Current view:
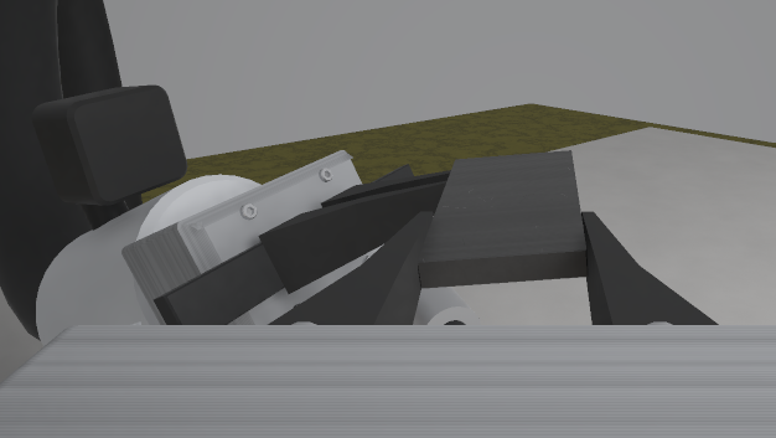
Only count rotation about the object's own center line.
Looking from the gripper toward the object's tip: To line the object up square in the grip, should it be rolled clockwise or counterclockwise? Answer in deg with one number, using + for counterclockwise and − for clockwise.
-5
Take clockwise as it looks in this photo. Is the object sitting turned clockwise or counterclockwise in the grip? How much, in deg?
5° counterclockwise
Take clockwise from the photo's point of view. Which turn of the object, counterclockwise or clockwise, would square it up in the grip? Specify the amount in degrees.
5° clockwise
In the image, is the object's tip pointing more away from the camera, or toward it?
away
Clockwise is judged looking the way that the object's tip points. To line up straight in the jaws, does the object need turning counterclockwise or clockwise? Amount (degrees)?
5° clockwise
